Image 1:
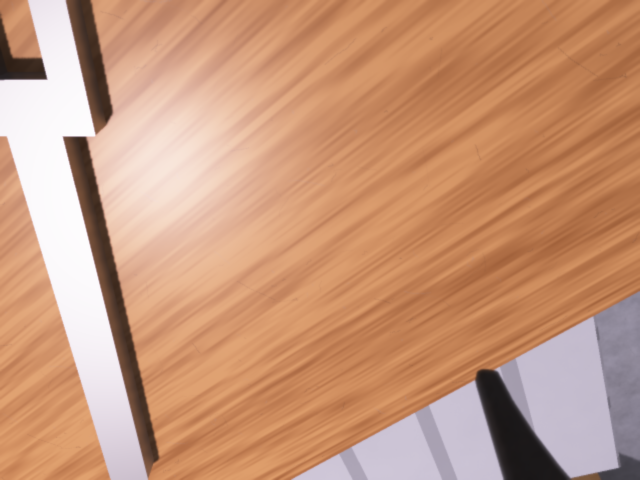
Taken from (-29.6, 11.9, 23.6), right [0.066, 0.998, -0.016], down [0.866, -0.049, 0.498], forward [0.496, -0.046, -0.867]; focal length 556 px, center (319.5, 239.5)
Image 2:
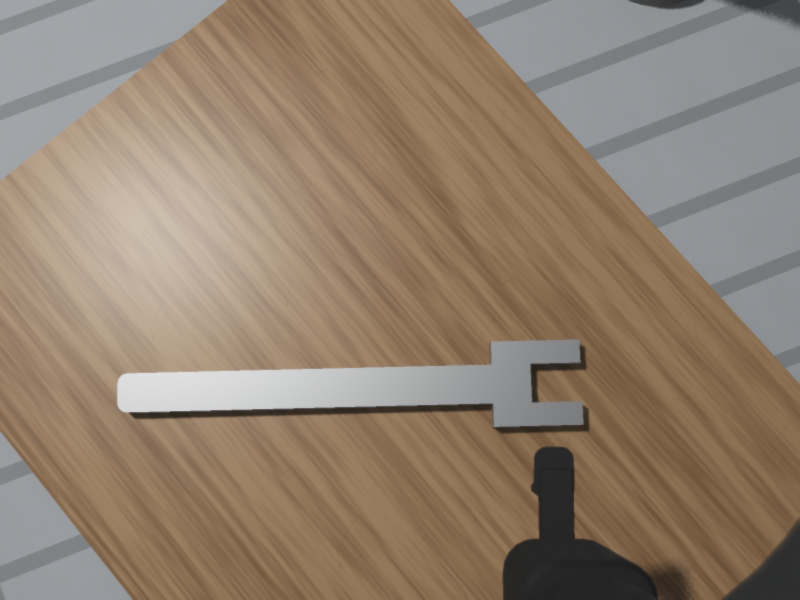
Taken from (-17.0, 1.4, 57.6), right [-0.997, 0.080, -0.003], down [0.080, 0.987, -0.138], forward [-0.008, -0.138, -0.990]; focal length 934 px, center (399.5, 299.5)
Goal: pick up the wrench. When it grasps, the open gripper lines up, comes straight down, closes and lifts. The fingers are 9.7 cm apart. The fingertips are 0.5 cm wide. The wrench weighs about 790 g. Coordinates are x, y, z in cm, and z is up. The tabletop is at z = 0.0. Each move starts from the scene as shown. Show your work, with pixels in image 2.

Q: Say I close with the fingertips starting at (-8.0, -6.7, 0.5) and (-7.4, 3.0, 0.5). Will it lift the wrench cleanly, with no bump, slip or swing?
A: Open fingertips: (246, 309) and (246, 468)
Their height above the table: 0.5 cm
Way in: clear.
The fingers overlap it by 0.8 cm from their tips.
Width at the pads: 2.3 cm
Once gripped, the pads press on it head-on.
Weight: about 790 g
Center of mass: (371, 387), 7.6 cm horizontally from the middle of where it's gripped
That's more twist than the pads can resist.
Answer: No

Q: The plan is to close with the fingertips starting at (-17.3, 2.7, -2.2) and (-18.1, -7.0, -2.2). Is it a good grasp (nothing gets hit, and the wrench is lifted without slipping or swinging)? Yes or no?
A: Open fingertips: (408, 449) and (409, 297)
Their height above the table: -2.2 cm
Way in: a finger hits the table at (406, 455).
Answer: No
